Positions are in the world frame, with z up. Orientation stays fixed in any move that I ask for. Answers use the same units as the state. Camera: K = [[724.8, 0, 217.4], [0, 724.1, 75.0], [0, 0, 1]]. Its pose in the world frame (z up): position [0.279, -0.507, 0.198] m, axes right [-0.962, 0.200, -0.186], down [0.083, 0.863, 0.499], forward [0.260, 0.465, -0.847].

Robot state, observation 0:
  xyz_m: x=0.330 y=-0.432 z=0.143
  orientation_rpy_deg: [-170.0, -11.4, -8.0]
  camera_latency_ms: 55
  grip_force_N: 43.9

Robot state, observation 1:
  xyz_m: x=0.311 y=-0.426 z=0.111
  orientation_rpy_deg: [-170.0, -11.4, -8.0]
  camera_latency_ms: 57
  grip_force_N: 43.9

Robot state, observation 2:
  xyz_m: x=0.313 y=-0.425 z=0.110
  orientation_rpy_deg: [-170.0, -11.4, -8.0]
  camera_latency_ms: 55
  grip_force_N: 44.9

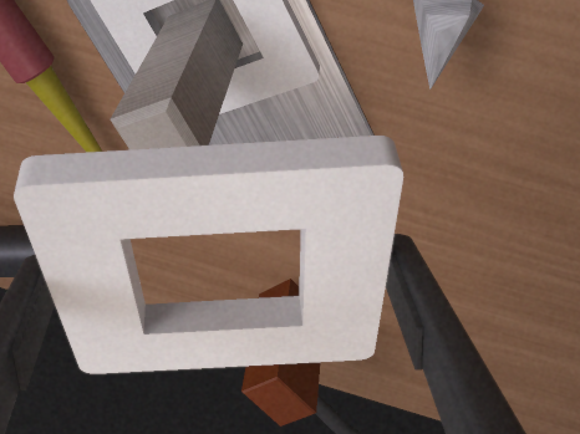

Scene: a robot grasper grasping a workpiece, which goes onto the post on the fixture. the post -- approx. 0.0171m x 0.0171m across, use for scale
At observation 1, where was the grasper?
x=0.311 y=-0.426 z=0.111

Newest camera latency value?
55 ms

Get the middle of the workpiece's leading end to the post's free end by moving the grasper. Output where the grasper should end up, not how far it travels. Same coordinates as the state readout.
x=0.339 y=-0.417 z=0.063

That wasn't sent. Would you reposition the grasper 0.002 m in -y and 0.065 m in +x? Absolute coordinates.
x=0.378 y=-0.427 z=0.110
